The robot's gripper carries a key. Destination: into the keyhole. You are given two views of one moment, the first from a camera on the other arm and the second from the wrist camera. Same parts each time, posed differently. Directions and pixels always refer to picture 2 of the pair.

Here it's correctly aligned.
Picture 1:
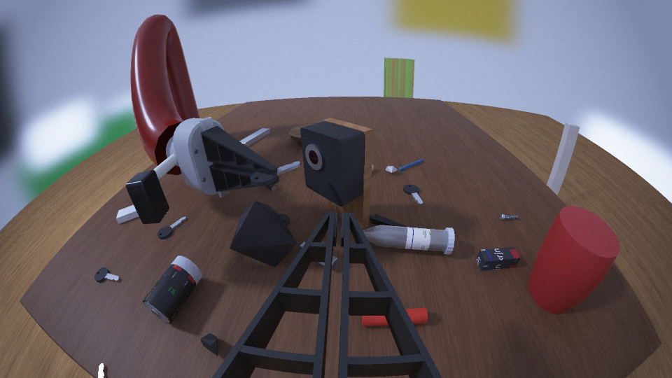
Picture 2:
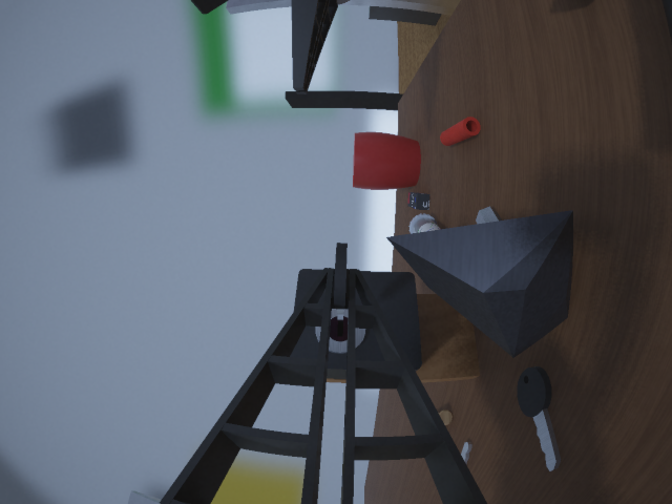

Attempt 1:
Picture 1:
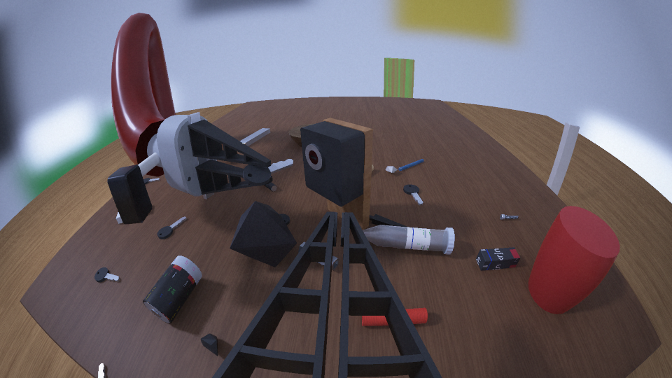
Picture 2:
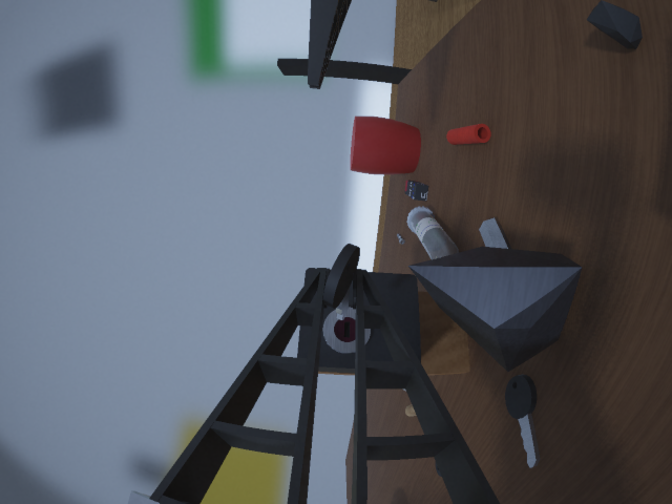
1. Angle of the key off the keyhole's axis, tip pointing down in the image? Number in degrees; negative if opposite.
6

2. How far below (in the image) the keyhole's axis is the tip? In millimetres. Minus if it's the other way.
0
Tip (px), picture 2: (341, 316)

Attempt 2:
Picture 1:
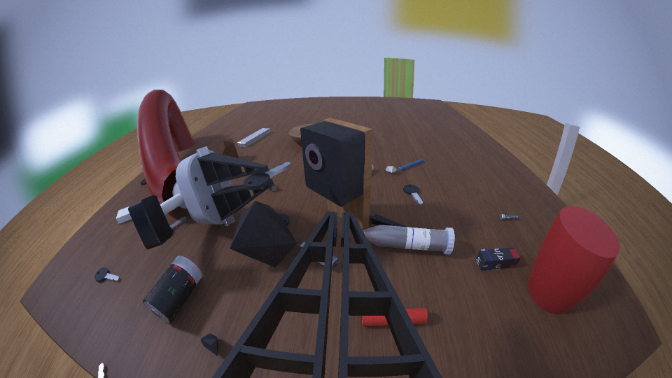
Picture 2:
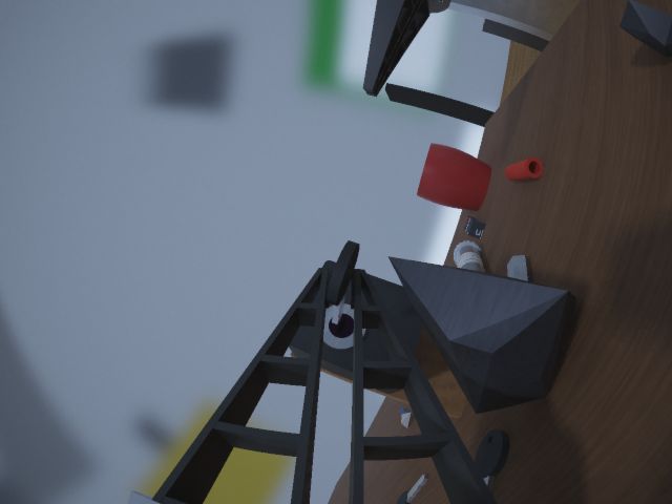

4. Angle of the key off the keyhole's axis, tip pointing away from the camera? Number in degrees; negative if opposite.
-7

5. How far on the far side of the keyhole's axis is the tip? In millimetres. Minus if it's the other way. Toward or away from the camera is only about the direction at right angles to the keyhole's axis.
-6
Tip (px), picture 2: (336, 321)
